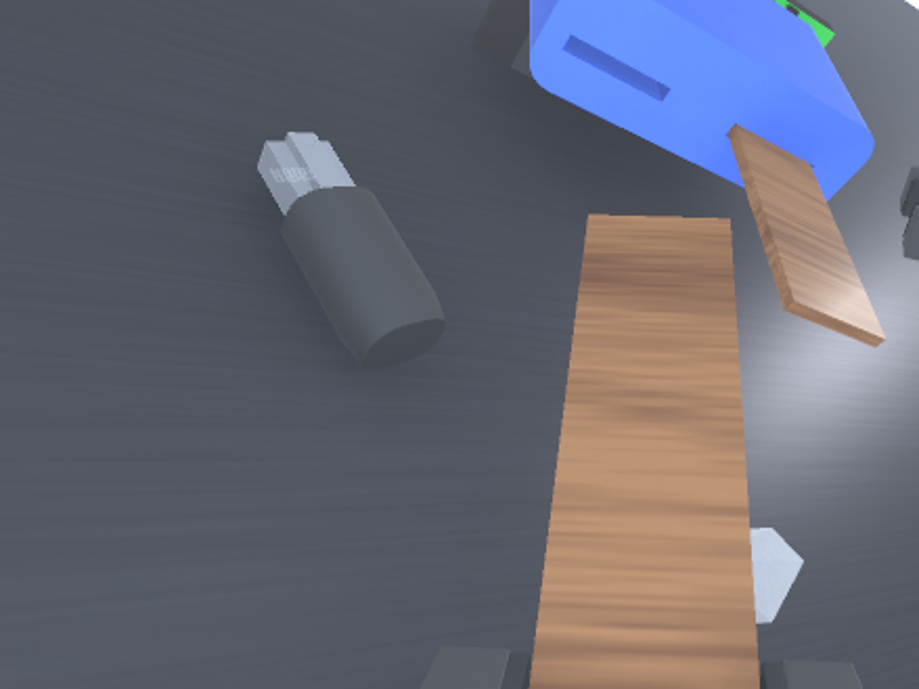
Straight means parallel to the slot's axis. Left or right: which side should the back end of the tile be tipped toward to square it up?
Right

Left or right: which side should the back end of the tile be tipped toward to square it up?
Right

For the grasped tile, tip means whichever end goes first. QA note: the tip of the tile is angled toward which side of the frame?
Right

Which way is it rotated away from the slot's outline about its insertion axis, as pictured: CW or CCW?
CCW

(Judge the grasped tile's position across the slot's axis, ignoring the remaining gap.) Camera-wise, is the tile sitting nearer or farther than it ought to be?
farther

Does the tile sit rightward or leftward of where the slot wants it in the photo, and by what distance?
Rightward, 2.9 mm

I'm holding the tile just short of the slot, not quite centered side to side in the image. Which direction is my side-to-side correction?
Leftward.

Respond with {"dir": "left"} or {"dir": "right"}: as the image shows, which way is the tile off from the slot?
{"dir": "right"}
